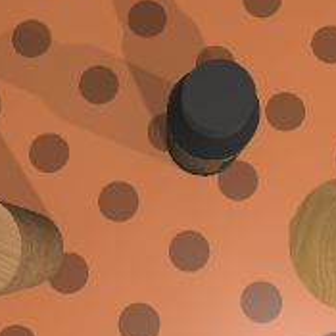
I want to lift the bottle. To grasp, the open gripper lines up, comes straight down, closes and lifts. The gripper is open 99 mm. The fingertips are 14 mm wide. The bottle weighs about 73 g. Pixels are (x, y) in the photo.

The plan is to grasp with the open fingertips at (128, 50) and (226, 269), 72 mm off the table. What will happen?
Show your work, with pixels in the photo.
Way in: clear.
The fingers overlap it by 5 mm from their tips.
They only catch its edge, so the first finger pushes it aside.
Answer: A finger catches its edge, and pushes it aside.
